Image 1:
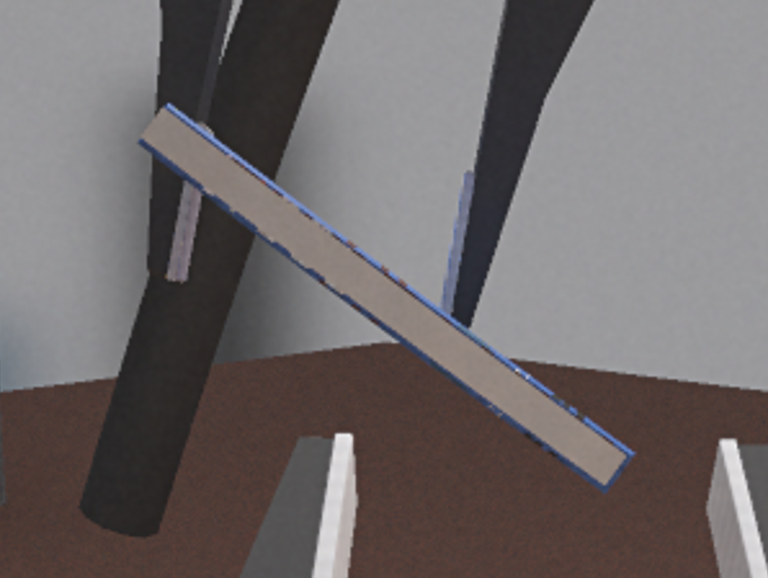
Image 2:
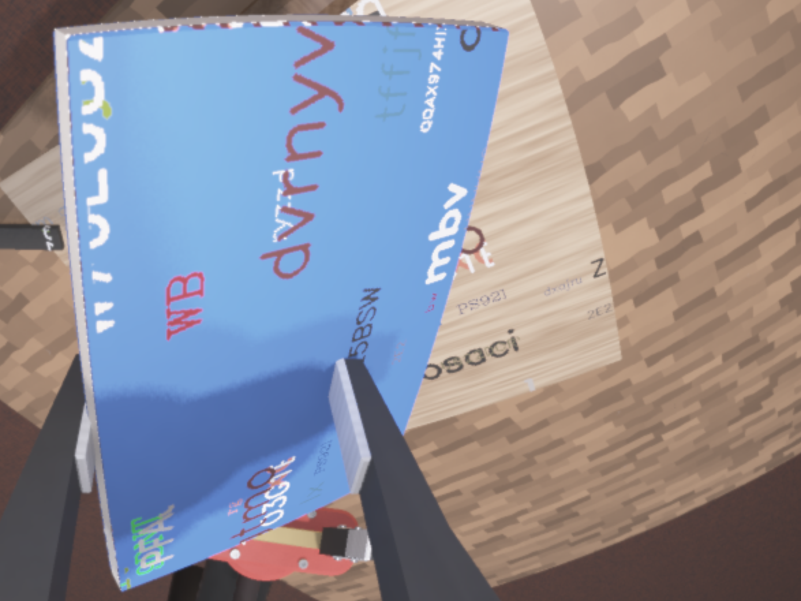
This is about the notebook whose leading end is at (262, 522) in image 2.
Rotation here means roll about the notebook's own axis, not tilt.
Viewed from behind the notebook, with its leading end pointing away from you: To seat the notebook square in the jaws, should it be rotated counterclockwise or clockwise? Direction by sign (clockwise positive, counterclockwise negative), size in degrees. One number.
+27

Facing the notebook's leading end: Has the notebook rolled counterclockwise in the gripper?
no

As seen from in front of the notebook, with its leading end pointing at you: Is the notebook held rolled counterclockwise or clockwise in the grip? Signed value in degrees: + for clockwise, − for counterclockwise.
+27

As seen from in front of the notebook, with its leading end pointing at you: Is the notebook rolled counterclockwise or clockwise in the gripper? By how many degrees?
clockwise, 27 degrees

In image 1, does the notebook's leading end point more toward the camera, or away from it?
toward
